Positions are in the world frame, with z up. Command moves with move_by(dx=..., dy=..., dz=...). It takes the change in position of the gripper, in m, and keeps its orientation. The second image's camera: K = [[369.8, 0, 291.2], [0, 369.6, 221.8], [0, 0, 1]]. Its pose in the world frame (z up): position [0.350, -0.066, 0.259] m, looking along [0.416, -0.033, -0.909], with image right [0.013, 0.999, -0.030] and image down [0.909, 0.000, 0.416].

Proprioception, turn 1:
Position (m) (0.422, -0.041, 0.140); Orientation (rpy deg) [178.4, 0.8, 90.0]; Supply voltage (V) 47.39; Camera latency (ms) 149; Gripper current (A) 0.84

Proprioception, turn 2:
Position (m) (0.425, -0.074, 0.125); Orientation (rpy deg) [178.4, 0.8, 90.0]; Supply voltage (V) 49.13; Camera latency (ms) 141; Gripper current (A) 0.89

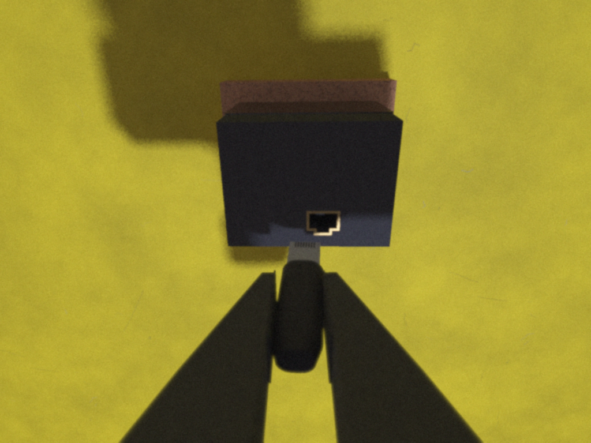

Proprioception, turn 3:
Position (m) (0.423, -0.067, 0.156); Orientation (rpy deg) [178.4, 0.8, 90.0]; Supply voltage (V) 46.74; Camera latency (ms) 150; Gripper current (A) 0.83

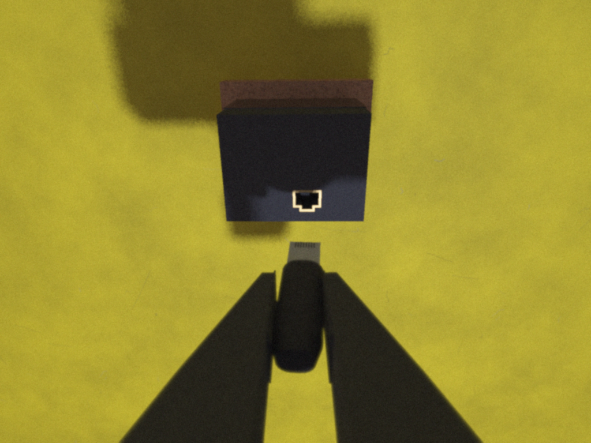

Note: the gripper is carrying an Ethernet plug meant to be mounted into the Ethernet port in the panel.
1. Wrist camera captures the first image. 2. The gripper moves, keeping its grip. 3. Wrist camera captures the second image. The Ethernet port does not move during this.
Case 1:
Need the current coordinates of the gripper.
(0.423, -0.067, 0.156)
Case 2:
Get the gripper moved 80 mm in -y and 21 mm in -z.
move_by(dx=0.000, dy=-0.080, dz=-0.021)
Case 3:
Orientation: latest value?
[178.4, 0.8, 90.0]
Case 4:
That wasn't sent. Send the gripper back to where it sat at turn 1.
move_by(dx=-0.001, dy=0.026, dz=-0.016)
